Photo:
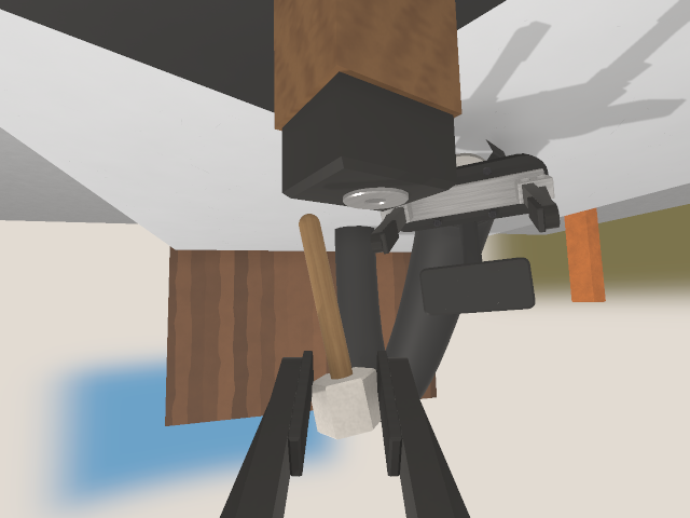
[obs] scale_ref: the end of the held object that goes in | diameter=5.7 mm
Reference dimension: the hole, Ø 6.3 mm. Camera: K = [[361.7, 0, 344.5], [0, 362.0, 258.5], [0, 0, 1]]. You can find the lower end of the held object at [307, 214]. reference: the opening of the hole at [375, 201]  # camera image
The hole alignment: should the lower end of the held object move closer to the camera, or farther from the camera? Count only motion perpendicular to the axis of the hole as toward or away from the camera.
Farther
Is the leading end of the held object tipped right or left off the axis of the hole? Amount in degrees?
Left, 11 degrees
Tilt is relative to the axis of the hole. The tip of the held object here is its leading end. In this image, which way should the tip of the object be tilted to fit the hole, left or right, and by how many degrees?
Right, 11 degrees
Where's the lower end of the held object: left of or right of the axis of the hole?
Left
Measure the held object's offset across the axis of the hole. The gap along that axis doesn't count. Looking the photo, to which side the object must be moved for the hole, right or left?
Right
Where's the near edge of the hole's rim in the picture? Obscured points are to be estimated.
[376, 198]
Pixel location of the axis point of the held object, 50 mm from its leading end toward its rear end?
[348, 405]
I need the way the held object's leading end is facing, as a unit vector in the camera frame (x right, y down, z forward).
[-0.22, -0.97, 0.10]
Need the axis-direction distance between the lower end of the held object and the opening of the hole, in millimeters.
6 mm
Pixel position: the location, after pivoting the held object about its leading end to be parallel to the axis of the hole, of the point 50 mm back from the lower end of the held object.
[309, 410]
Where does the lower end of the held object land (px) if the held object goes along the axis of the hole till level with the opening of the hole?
[307, 192]
